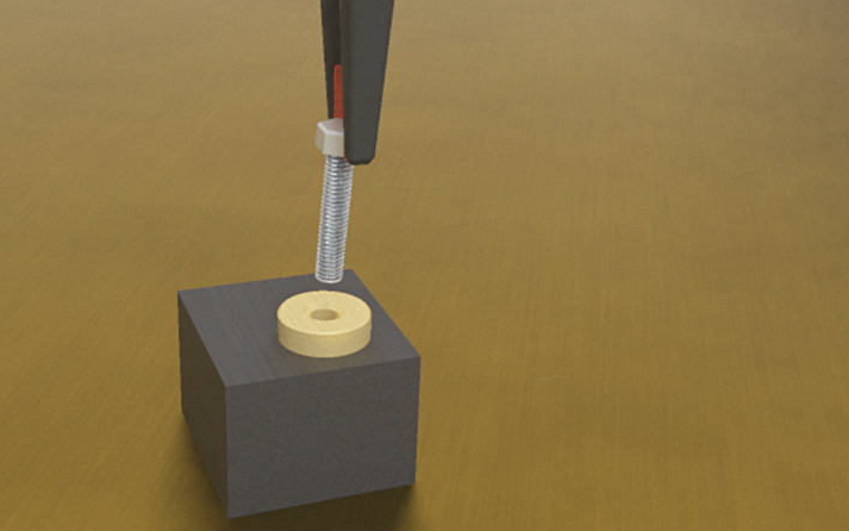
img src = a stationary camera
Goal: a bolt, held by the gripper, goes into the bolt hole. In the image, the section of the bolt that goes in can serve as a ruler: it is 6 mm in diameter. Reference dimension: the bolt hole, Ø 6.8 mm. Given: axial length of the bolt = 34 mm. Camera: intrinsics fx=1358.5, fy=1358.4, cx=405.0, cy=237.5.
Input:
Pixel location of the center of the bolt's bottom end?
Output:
(328, 277)
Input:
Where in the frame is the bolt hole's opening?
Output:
(324, 311)
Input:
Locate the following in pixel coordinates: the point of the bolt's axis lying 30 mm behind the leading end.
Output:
(341, 146)
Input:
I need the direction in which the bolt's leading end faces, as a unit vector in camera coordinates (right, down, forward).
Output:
[-0.11, 0.91, 0.40]
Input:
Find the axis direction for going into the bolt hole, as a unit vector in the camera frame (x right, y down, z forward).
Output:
[-0.04, 0.91, 0.40]
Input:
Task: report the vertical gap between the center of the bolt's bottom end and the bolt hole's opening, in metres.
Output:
0.008 m
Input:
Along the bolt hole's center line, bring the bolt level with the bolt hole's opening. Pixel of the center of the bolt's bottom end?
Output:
(328, 310)
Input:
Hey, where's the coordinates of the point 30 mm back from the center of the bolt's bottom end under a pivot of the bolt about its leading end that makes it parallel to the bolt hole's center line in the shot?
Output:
(330, 145)
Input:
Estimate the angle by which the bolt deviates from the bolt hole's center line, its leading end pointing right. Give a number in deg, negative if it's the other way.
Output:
-4
